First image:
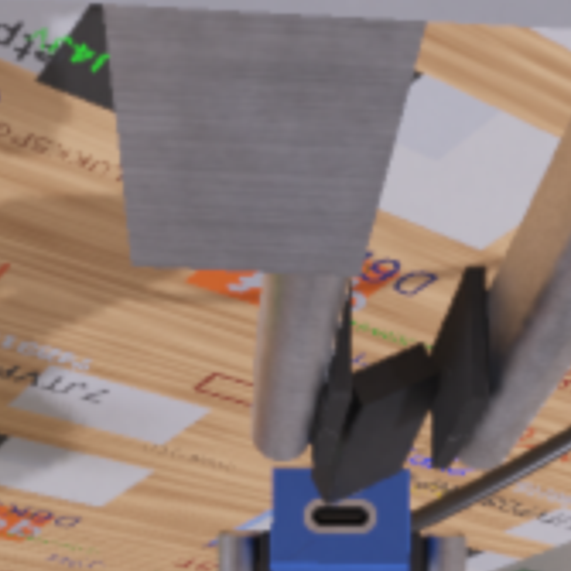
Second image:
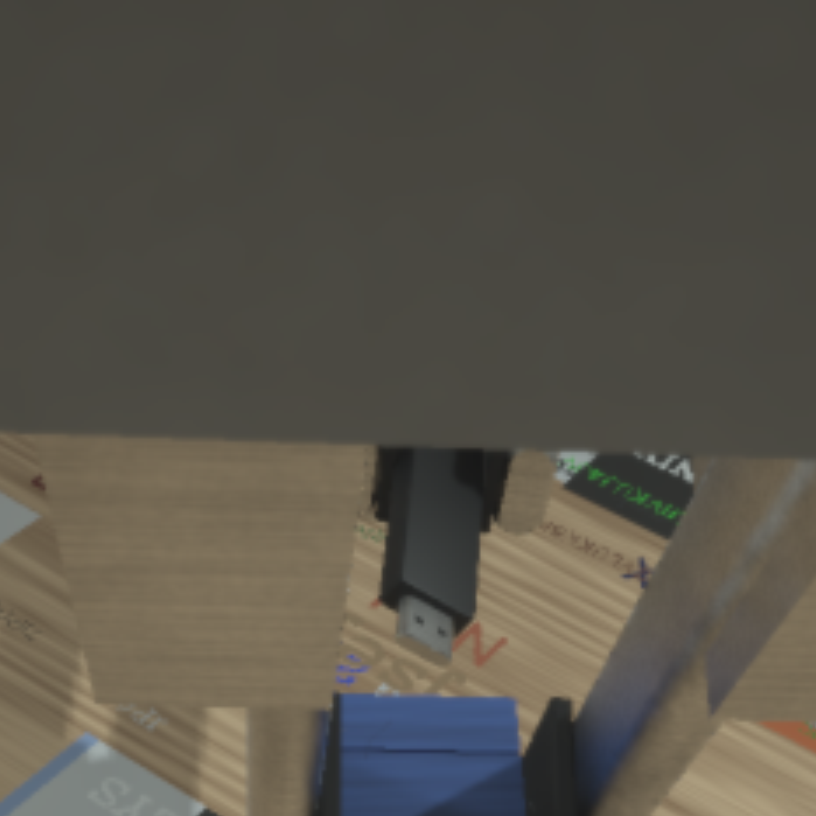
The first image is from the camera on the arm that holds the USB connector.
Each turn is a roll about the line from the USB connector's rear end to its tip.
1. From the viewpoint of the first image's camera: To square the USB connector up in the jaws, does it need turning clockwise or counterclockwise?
Clockwise
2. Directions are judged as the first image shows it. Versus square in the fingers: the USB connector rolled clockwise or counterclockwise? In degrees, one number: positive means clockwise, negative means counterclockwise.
-28
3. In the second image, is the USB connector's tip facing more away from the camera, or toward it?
Toward
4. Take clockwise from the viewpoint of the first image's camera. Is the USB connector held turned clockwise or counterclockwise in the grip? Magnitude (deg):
Counterclockwise, 28°
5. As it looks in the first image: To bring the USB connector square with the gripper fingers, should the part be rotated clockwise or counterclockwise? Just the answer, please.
Clockwise
